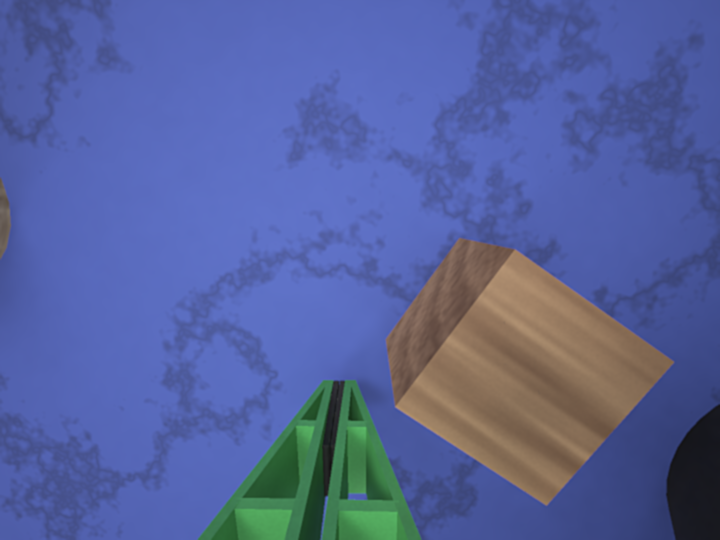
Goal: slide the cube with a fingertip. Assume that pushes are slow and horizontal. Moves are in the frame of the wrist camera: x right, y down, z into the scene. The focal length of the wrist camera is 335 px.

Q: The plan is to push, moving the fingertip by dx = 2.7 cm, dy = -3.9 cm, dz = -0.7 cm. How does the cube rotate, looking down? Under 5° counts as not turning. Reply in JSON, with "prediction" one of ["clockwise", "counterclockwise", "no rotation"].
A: {"prediction": "clockwise"}

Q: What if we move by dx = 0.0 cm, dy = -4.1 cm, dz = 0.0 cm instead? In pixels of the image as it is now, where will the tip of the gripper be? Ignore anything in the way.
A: (340, 283)
